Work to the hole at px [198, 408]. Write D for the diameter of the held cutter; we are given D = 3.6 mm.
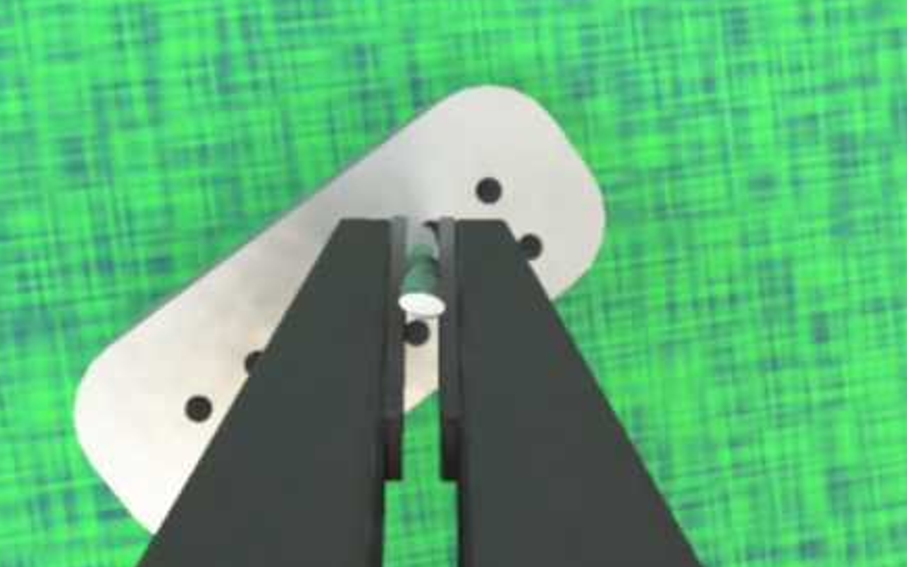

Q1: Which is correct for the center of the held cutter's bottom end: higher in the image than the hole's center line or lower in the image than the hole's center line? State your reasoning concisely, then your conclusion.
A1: Leading end at [422, 239], hole at [198, 408]
Gap along the axis ≈ 3.0 mm
Pushed straight in, it lands at [419, 237]
Its miss has a component of 166.2 px toward the top of the picture
Scale that way ≈ 7.43 px/mm
Offset = 166.2 / 7.43 = 22.4 mm
So: higher
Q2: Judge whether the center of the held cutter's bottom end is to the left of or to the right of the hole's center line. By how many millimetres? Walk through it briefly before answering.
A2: Leading end at [422, 239], hole at [198, 408]
Gap along the axis ≈ 3.0 mm
Pushed straight in, it lands at [419, 237]
Its miss has a component of 221.9 px right
Scale that way ≈ 7.54 px/mm
Offset = 221.9 / 7.54 = 29.4 mm
So: 29.4 mm right
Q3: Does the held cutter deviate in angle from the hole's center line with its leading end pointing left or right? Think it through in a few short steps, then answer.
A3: Leading end at [422, 239]
50 mm back along its center line: [422, 287]
If it were straight, that would be at [498, 288]
The difference has a component of 75.4 px left
At about 11.33 px/mm, that's 75.4 / 11.33 = 6.7 mm
Its rear end leans asin(6.7 / 50) = 8° that way, so its leading end points right
So: right
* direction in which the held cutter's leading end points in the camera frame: [-0.02, -0.06, 1.00]
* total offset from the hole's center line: 37.0 mm
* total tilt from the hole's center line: 8°
